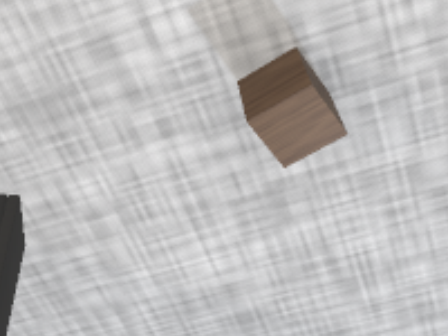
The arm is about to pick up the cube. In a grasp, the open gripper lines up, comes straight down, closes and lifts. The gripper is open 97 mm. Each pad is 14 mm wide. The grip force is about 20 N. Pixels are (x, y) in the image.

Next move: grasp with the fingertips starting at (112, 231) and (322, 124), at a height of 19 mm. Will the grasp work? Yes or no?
No
